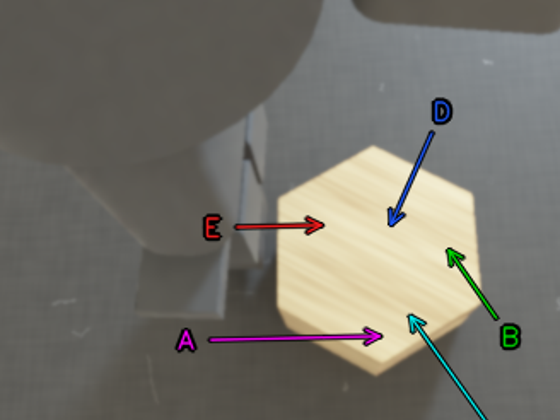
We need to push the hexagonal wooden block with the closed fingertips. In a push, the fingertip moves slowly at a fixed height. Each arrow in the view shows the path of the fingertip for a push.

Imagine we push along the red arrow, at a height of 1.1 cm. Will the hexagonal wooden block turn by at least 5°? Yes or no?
Yes
